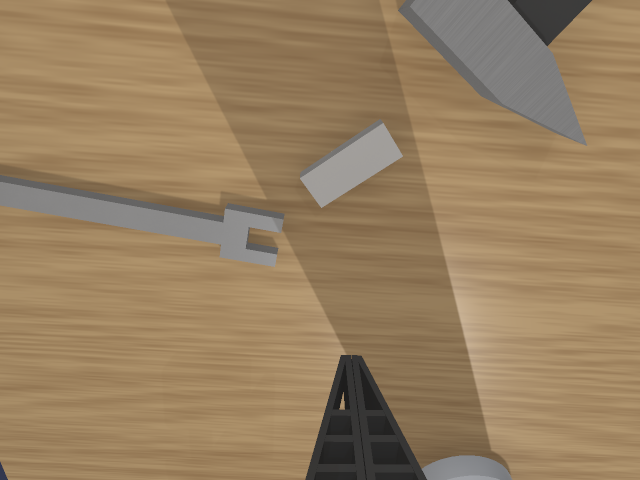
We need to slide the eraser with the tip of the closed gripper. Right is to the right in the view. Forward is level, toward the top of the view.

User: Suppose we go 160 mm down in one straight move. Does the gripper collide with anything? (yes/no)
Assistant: yes
